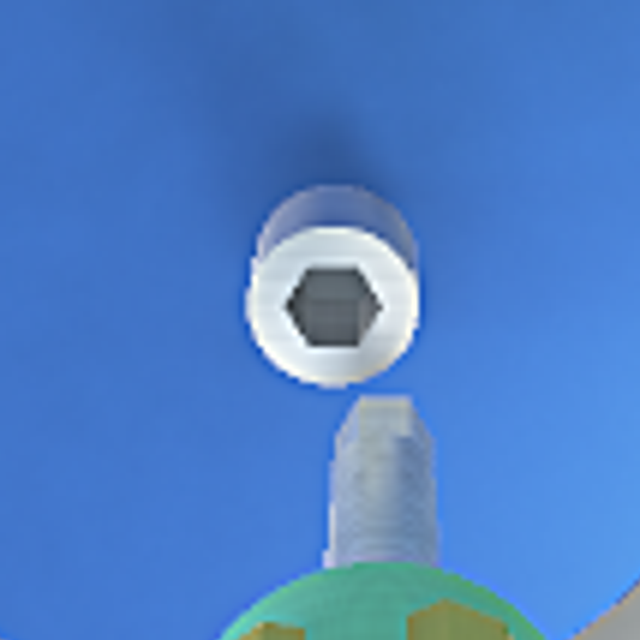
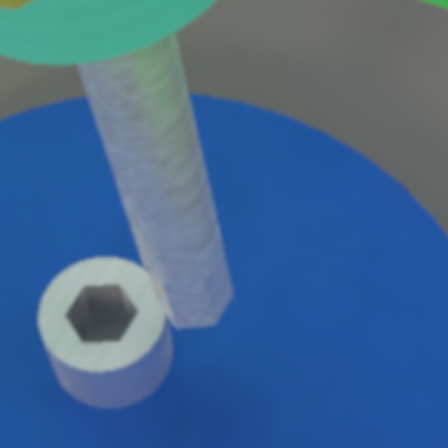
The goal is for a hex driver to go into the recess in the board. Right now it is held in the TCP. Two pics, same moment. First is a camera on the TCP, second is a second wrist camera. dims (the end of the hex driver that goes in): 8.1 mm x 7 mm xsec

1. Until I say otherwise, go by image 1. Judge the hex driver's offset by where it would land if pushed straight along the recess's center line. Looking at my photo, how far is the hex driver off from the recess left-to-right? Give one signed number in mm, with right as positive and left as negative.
+5 mm

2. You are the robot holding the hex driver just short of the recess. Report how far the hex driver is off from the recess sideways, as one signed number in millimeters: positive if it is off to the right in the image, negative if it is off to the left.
+5 mm

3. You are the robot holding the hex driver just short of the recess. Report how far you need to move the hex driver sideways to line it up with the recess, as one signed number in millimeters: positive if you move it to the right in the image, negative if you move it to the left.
-5 mm

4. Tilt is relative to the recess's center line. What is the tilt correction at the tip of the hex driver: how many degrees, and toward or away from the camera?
6° toward the camera

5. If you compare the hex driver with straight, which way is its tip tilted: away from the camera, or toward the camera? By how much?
Away from the camera, 6 degrees

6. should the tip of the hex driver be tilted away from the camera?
no

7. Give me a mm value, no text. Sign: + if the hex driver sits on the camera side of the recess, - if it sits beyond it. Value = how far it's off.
-10
